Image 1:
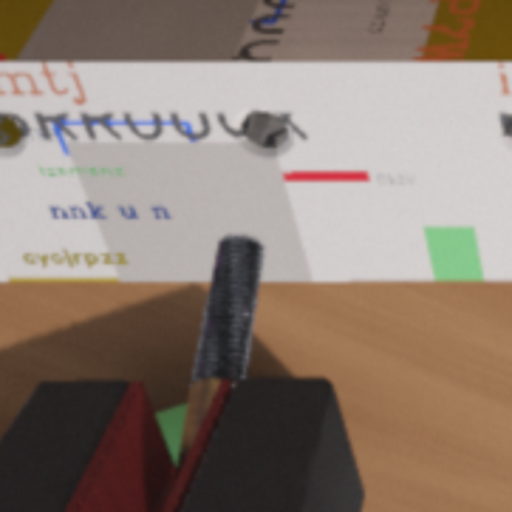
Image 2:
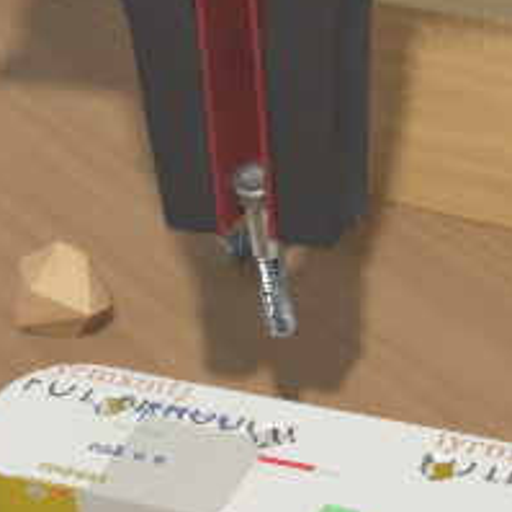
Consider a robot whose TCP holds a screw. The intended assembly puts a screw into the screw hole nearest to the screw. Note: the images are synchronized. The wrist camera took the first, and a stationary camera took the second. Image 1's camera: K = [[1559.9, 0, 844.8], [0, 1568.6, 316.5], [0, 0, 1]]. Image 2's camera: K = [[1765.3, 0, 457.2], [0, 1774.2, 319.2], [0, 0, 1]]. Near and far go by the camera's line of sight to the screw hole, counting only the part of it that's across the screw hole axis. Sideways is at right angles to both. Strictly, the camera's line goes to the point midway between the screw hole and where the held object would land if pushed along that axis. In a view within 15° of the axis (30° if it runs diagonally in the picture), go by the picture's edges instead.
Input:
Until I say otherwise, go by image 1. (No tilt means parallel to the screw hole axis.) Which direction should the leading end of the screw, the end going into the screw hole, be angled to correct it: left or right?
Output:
right

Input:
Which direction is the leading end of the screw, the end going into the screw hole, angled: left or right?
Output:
left

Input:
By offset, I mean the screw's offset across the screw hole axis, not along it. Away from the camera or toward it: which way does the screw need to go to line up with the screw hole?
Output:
away

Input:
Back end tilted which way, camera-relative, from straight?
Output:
Away from the camera.

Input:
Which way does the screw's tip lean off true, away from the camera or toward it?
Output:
Toward

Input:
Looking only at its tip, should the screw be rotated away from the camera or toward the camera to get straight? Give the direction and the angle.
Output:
Away from the camera, 10°

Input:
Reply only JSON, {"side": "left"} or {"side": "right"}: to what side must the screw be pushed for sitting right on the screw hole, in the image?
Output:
{"side": "left"}

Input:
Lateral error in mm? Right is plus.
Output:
2 mm
